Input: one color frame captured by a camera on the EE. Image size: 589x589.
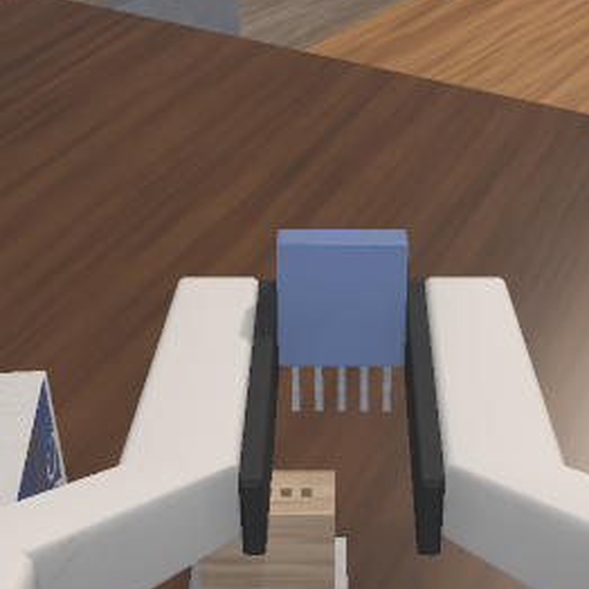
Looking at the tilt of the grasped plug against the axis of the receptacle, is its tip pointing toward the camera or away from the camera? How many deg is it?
Toward, 11°

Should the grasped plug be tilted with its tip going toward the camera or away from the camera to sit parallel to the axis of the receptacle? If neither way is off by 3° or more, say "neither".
Away

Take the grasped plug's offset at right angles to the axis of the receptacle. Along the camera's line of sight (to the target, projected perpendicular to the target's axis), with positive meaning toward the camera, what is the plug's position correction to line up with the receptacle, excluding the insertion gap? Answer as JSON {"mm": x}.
{"mm": -5}

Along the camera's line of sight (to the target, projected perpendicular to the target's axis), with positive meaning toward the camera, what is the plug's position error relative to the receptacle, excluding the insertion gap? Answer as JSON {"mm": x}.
{"mm": 5}

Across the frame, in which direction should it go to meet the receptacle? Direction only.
left

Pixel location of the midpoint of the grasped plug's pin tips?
(341, 409)

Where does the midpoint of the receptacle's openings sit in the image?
(265, 492)

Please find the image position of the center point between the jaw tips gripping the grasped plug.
(341, 312)

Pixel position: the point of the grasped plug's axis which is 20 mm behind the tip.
(341, 247)

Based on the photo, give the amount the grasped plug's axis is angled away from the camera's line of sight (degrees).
57°

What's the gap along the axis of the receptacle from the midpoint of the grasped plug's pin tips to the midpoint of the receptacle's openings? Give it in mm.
18 mm

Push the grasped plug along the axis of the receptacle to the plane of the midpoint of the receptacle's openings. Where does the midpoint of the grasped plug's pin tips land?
(341, 520)
